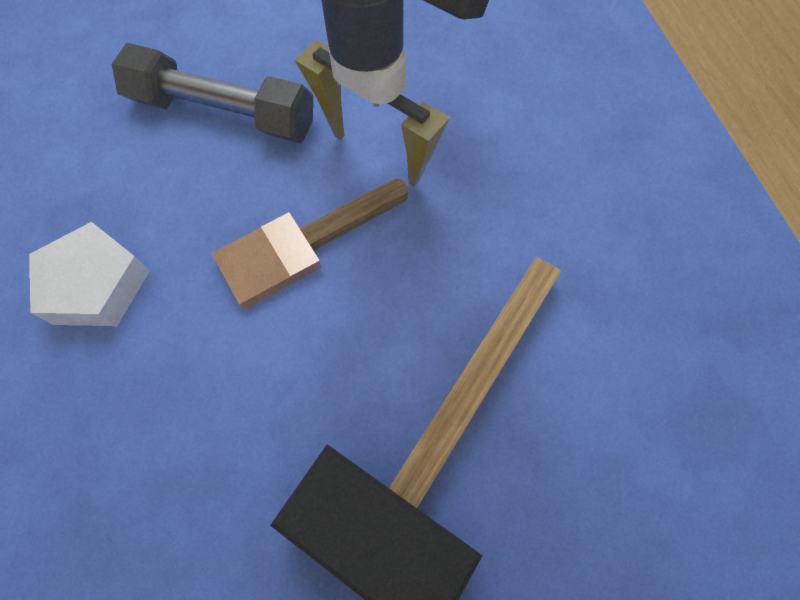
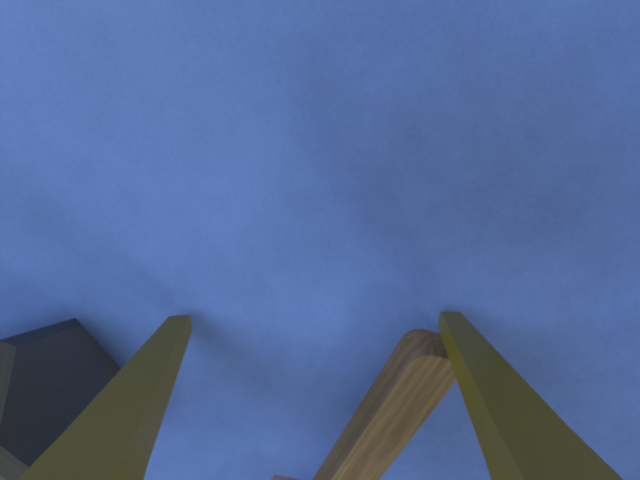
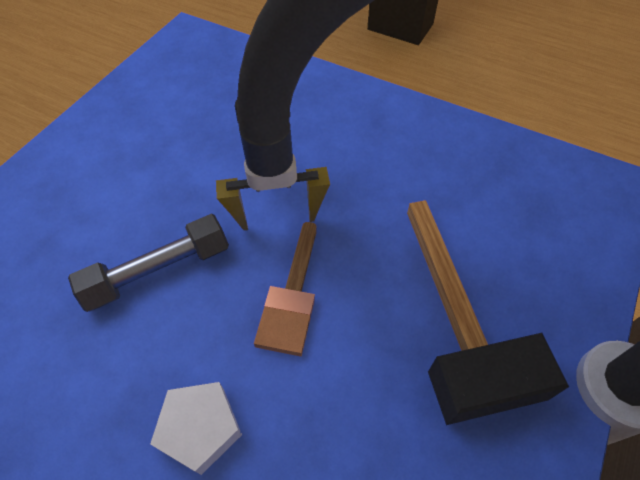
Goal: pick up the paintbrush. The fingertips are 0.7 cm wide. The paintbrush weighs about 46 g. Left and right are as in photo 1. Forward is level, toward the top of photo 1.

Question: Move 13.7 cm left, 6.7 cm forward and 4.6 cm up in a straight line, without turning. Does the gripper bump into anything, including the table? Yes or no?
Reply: Yes
